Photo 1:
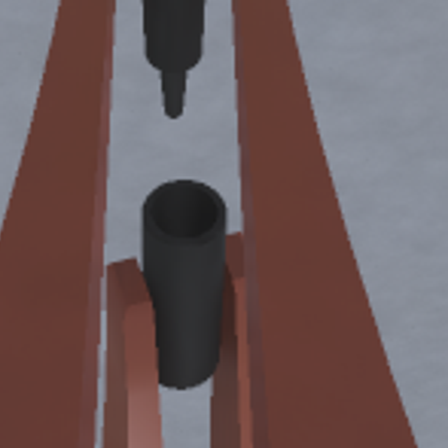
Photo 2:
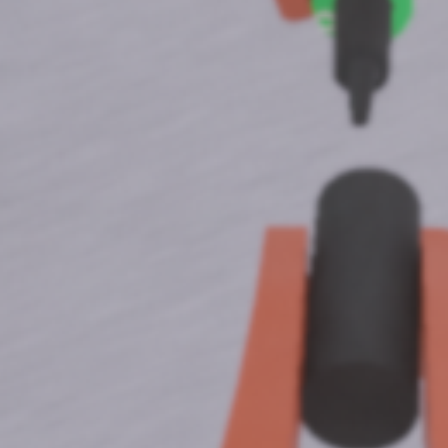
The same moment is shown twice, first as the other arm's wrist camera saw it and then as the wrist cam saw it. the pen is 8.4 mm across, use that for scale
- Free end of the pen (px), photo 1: (173, 111)
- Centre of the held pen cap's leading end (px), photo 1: (184, 211)
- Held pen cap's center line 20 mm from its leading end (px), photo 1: (181, 300)
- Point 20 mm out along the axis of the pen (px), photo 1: (173, 209)
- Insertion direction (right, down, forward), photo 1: [0.00, -0.81, -0.59]
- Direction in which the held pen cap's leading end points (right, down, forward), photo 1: [0.02, -0.81, -0.58]
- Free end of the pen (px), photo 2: (359, 119)
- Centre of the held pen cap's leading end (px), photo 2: (368, 209)
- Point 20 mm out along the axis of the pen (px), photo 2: (357, 216)
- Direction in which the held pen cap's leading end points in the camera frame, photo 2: [0.04, -0.56, 0.83]
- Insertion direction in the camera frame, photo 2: [0.02, -0.56, 0.83]
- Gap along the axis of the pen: 19.8 mm
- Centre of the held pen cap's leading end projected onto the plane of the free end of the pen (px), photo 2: (370, 113)
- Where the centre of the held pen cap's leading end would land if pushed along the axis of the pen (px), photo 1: (185, 114)
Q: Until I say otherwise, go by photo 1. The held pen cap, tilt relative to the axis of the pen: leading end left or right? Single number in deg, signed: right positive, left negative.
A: 1
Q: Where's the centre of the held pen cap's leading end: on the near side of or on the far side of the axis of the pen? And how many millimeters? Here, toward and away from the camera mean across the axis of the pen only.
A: 0.5 mm to the near side
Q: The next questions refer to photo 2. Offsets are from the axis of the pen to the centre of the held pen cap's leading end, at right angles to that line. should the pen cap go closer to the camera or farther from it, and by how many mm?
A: farther from the camera, 0.9 mm
